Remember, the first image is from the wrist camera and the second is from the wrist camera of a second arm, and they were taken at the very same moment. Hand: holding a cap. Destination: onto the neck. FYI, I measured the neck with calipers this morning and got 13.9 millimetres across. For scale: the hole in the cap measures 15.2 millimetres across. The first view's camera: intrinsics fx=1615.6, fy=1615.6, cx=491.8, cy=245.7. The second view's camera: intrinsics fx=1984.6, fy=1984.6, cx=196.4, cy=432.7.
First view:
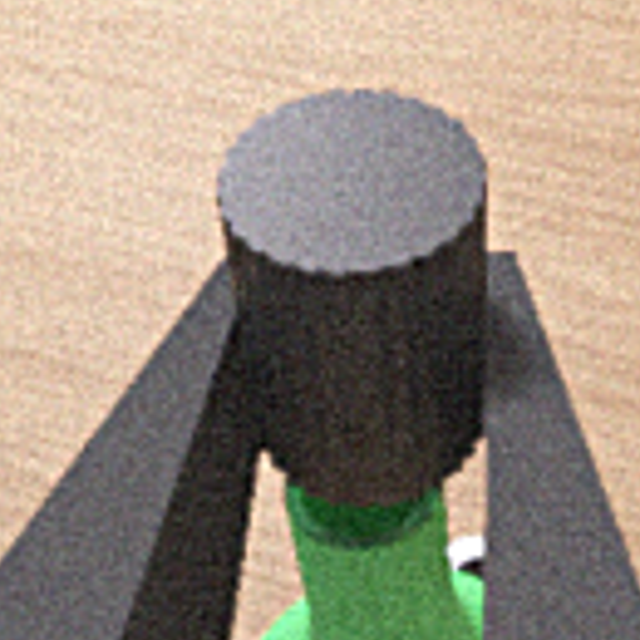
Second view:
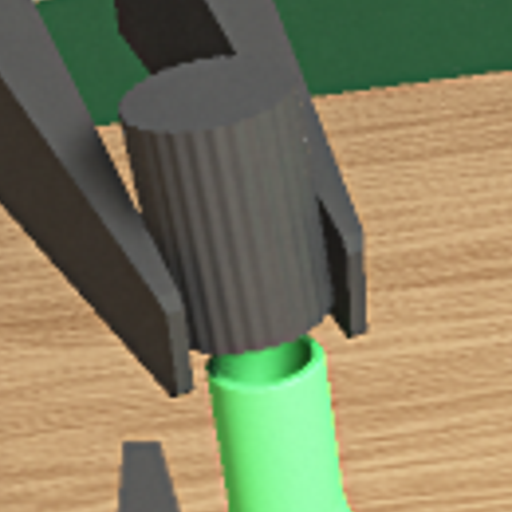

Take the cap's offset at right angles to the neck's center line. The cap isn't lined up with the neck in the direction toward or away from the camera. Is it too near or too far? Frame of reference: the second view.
Too near
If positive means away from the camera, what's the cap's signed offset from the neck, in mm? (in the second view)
-1.8 mm
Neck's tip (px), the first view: x=363, y=480
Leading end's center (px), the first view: x=372, y=411
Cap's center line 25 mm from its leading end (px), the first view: x=353, y=193
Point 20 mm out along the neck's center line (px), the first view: x=338, y=325
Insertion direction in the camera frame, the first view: [0.04, 0.70, 0.71]
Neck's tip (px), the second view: x=264, y=358
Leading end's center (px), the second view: x=249, y=310
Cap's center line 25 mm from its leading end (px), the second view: x=210, y=108
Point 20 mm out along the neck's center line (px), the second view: x=240, y=203
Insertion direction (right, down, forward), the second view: [0.15, 0.84, 0.52]
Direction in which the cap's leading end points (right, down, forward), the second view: [0.18, 0.83, 0.53]
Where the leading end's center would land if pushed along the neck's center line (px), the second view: x=257, y=367
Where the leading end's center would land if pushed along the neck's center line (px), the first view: x=379, y=466
